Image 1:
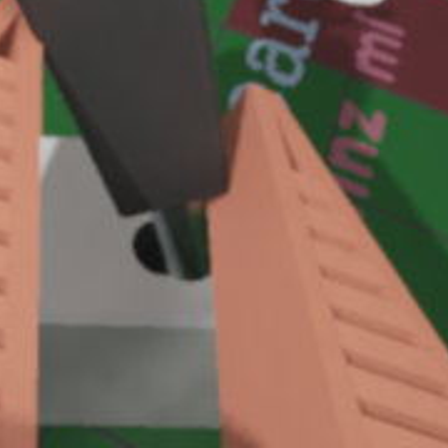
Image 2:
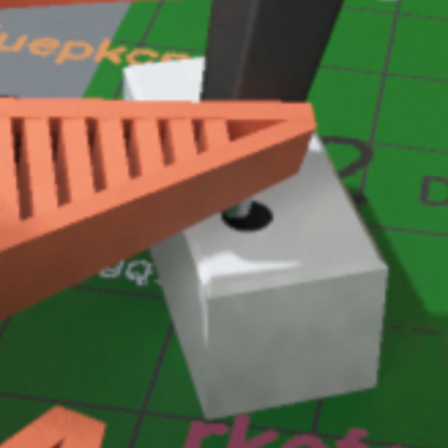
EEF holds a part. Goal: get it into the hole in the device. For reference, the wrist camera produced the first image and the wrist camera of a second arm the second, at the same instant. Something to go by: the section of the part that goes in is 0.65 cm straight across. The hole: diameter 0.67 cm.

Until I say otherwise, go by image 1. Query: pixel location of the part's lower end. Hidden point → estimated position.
[195, 259]
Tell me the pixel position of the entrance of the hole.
[161, 246]
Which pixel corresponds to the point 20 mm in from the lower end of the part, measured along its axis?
[149, 101]
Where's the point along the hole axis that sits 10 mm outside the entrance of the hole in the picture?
[172, 192]
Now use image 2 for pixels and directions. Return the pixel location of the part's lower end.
[223, 208]
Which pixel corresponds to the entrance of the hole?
[247, 216]
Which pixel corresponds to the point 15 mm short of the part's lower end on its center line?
[251, 94]
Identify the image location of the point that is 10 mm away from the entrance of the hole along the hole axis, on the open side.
[249, 154]
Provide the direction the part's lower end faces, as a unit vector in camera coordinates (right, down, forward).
[-0.25, 0.96, 0.10]
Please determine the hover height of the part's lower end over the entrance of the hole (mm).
4.2 mm
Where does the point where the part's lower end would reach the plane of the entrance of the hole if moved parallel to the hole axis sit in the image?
[222, 234]
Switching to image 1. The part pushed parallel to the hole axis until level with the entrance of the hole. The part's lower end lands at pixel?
[190, 282]
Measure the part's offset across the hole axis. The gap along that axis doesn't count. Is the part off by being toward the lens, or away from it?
Toward the lens, 2.9 mm.
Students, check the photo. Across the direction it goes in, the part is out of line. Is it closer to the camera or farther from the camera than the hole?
Closer
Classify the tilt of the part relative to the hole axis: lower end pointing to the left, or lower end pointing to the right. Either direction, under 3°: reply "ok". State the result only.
Right
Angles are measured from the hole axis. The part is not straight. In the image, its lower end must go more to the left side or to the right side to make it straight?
left
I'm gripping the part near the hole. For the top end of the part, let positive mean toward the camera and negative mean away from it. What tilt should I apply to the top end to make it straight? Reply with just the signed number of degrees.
12
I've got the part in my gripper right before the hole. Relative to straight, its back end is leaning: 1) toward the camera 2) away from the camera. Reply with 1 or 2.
2
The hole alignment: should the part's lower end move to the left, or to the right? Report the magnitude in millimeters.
Left, 4.1 mm
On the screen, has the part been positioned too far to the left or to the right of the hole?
It has been positioned too far to the right.
